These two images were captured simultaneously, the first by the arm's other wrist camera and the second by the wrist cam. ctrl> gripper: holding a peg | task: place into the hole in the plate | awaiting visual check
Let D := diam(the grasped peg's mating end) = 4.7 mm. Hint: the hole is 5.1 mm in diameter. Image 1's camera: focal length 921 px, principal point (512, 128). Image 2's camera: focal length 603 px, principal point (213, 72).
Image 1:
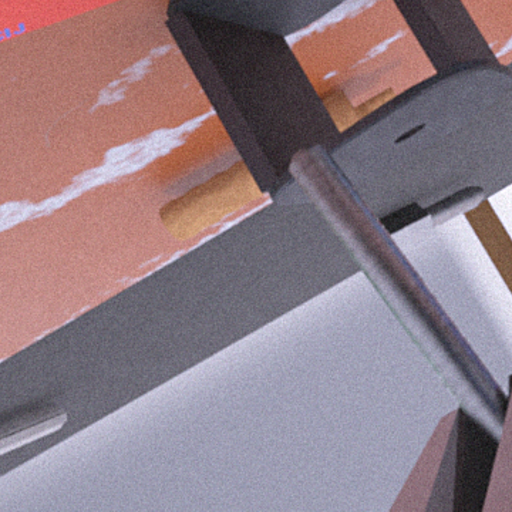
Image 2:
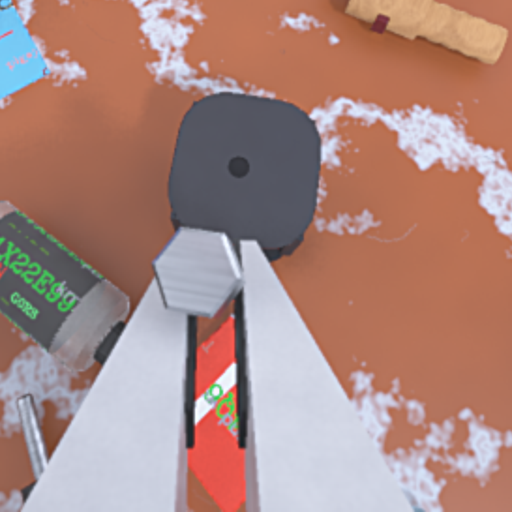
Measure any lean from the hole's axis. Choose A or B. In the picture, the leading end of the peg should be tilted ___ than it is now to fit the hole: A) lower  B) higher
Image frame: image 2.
A
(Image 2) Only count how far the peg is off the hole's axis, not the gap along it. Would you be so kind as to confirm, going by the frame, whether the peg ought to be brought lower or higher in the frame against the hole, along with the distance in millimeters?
Higher, 28 mm
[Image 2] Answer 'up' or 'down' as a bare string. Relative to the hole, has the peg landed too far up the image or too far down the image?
down
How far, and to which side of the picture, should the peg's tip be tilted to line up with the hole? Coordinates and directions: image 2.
7.7° to the left
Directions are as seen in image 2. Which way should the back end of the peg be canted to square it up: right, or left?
It should be canted right.
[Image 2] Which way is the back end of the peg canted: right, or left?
It's canted left.
